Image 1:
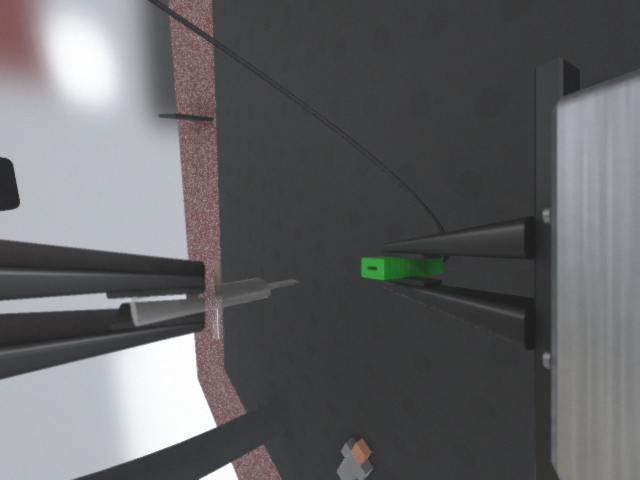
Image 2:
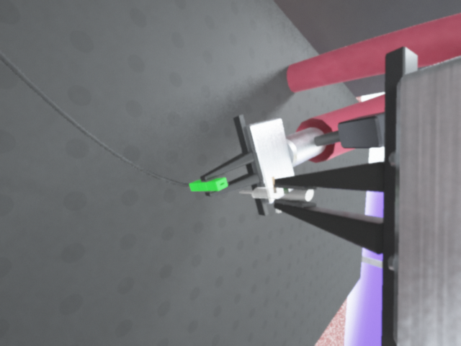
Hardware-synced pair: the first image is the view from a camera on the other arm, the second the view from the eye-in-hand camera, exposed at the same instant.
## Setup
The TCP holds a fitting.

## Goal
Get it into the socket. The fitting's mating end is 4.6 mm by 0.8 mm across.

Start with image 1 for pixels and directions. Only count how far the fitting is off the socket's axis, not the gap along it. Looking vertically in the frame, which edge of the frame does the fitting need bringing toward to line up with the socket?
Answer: The top edge
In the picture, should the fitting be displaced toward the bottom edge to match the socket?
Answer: No
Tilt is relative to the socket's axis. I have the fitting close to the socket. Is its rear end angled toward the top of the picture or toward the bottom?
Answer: Bottom
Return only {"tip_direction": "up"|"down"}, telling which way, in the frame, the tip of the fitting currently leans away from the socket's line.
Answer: {"tip_direction": "up"}
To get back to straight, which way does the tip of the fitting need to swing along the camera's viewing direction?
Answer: Toward the camera
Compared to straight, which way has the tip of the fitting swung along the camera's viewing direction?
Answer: Away from the camera
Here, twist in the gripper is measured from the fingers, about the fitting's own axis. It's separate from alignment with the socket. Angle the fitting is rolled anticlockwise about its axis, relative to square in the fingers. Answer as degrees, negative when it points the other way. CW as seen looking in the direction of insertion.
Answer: 15
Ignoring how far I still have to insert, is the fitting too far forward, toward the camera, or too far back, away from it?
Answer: It's too far back.
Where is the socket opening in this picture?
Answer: (371, 268)
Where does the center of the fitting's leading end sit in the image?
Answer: (295, 281)
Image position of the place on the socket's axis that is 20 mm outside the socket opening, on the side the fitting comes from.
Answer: (332, 271)
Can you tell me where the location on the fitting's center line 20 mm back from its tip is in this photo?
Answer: (244, 290)
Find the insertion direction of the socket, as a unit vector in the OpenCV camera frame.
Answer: [0.81, 0.00, 0.59]
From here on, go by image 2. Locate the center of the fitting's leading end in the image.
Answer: (240, 191)
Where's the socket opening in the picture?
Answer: (222, 184)
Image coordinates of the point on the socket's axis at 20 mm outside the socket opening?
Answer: (238, 183)
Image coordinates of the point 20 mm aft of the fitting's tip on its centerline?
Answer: (264, 192)
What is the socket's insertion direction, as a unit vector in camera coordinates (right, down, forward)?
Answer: [-0.69, 0.07, 0.72]
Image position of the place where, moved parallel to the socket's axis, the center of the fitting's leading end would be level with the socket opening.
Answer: (215, 192)
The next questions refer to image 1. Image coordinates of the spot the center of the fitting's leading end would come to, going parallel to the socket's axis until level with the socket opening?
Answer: (354, 275)
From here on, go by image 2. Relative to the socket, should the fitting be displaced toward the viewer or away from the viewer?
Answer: Away from the viewer
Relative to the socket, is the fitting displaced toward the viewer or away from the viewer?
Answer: Toward the viewer
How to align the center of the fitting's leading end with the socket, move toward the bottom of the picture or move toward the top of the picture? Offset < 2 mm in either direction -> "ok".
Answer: Up
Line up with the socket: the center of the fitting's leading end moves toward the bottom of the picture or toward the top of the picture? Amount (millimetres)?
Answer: 7 mm up
